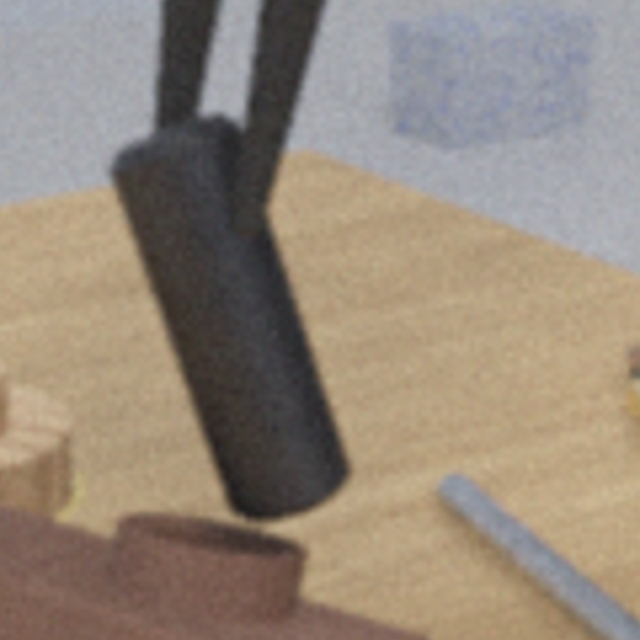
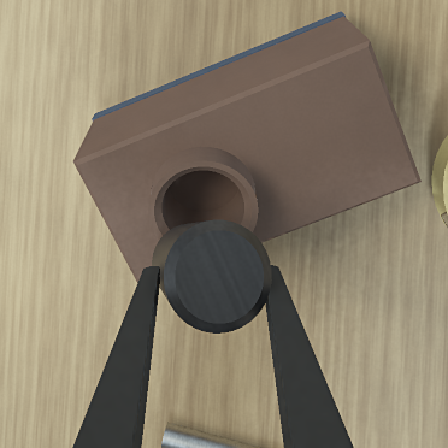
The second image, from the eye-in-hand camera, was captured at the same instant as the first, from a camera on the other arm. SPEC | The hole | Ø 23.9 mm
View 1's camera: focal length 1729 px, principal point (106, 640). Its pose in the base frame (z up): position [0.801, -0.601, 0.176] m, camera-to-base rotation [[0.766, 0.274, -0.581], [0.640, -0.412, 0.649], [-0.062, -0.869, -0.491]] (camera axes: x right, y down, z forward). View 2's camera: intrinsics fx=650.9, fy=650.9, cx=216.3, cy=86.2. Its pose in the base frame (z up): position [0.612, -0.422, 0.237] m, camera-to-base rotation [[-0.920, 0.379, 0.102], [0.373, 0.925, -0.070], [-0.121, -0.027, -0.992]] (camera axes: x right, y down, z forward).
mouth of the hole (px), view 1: (212, 534)
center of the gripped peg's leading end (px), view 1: (294, 501)
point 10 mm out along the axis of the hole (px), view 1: (223, 473)
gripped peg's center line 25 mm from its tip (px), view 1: (244, 356)
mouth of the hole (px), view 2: (203, 211)
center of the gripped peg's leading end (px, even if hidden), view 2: (189, 262)
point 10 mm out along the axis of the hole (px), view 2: (202, 229)
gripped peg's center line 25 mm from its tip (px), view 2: (199, 266)
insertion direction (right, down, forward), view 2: [-0.01, -0.29, 0.96]
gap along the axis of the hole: 7.2 mm
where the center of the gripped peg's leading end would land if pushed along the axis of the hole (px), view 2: (190, 248)
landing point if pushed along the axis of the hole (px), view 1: (285, 544)
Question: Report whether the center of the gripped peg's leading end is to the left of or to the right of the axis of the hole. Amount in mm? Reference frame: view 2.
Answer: 3.4 mm left
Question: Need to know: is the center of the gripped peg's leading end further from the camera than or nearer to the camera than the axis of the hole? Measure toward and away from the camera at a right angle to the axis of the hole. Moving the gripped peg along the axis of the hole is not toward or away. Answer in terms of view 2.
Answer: further
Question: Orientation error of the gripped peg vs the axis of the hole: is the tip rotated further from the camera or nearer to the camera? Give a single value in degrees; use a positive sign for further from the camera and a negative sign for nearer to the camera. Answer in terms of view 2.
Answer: 30
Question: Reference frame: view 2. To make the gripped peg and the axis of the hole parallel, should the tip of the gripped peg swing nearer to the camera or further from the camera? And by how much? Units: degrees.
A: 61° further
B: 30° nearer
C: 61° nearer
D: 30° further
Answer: B
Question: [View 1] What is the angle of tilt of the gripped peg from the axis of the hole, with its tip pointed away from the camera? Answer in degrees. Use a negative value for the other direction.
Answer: 11
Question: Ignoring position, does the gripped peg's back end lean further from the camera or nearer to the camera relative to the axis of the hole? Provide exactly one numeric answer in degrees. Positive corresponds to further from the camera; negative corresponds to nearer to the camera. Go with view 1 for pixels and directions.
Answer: -11
